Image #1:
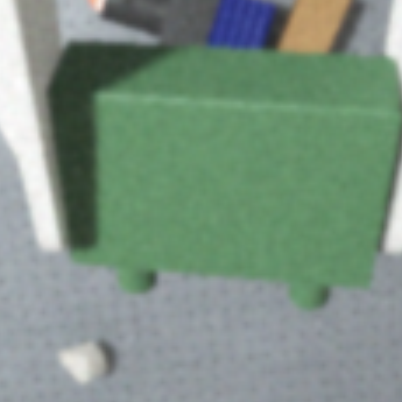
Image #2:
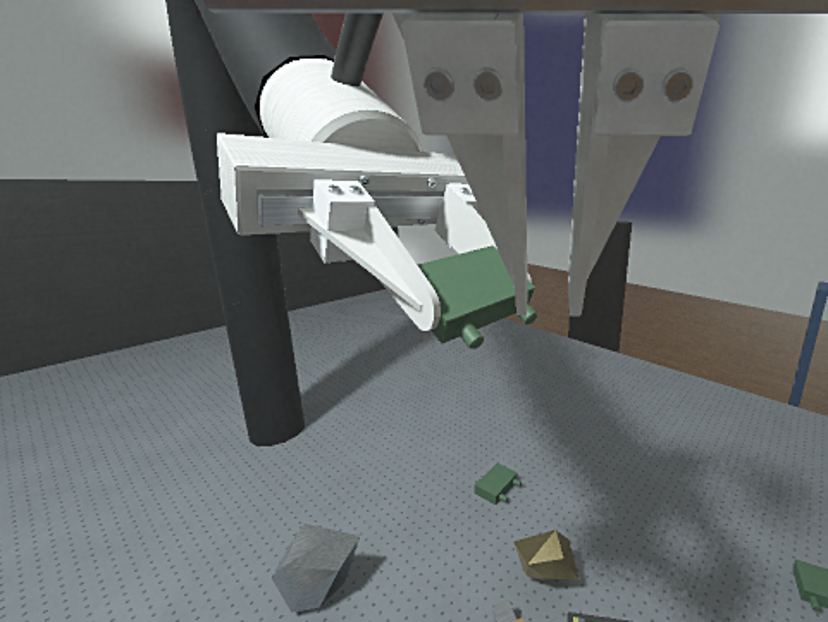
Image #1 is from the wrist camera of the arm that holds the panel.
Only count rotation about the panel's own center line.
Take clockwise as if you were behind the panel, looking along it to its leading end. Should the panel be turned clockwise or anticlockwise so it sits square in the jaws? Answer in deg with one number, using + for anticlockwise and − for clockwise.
+7
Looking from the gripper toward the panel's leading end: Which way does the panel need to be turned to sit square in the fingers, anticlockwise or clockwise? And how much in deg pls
7 degrees anticlockwise
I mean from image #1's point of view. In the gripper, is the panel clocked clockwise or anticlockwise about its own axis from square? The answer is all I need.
Clockwise
